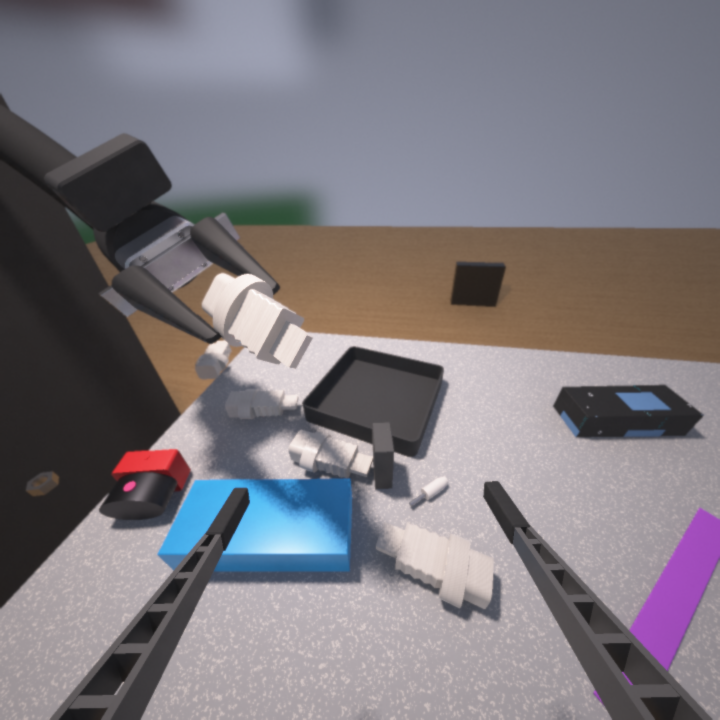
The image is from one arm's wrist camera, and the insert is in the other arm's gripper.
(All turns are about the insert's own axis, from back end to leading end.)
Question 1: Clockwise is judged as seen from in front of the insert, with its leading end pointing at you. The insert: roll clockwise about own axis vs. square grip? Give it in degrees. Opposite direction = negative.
-27
